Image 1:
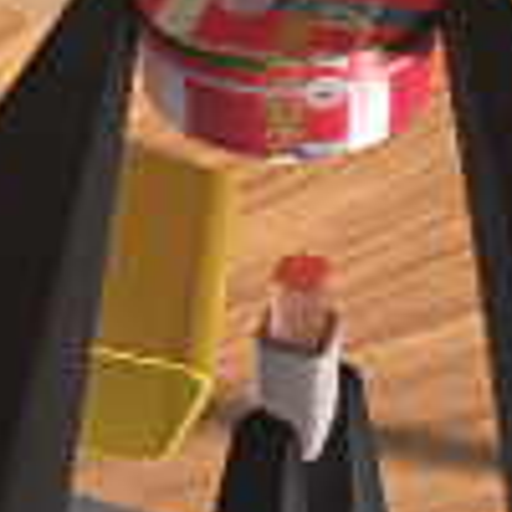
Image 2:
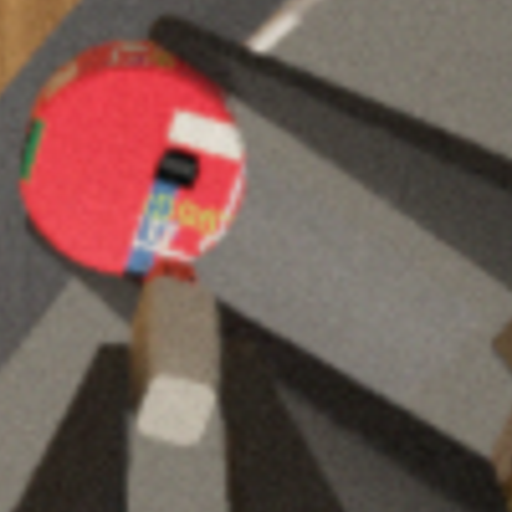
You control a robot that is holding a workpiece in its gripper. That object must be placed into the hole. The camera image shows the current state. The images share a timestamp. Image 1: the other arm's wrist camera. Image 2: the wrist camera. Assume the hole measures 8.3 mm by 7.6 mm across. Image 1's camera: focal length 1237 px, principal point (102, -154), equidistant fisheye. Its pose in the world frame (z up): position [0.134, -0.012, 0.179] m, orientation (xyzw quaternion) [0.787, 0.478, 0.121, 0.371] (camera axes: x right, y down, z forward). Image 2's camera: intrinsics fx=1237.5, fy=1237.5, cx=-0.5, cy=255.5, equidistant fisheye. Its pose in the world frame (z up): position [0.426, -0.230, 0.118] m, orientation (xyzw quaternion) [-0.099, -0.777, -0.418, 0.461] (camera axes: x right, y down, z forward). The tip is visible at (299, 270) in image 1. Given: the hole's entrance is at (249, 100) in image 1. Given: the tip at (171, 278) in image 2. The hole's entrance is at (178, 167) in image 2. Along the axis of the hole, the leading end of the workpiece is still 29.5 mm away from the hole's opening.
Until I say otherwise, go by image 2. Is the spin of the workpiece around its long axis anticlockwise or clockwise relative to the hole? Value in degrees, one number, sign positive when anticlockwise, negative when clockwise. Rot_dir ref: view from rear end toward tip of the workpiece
+1
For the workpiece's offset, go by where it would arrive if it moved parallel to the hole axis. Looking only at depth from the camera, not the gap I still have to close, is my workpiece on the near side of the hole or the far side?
It's on the far side.
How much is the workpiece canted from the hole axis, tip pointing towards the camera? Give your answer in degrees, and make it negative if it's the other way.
0
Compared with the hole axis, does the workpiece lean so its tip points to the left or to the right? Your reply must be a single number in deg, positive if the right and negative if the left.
0
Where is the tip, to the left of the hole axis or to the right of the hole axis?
left
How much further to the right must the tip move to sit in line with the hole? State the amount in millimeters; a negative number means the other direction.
+1.8
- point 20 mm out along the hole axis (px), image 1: (251, 210)
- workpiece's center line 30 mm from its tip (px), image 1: (296, 401)
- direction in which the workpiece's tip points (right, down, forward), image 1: [-0.08, -0.92, -0.39]
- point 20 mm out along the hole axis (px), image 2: (180, 211)
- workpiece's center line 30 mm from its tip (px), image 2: (174, 374)
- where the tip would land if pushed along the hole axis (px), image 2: (169, 206)
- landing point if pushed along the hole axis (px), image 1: (301, 112)
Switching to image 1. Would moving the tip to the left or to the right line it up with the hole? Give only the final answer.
left
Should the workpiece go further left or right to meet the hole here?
left
